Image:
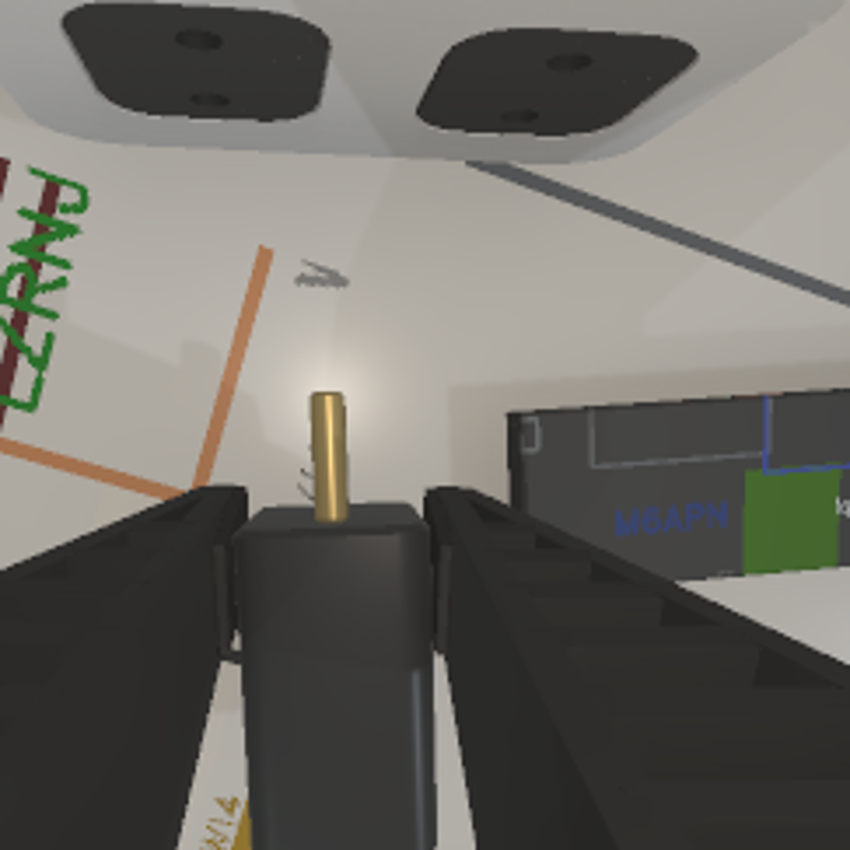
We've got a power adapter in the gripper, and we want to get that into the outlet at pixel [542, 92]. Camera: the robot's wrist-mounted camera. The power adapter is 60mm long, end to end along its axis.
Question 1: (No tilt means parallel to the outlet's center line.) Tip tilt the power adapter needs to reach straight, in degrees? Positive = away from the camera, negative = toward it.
-2°
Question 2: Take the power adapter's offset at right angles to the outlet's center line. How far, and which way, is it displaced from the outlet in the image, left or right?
26.7 mm left
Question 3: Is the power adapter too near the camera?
No
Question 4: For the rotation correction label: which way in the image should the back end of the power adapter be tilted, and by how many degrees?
Left, 3°
